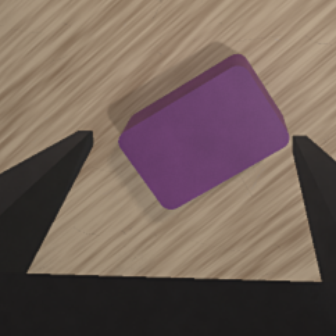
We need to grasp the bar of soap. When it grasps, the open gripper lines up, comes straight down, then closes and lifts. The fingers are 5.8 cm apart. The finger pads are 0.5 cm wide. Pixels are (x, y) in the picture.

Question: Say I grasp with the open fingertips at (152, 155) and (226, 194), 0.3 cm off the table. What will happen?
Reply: A finger hits the bar of soap on the way in.
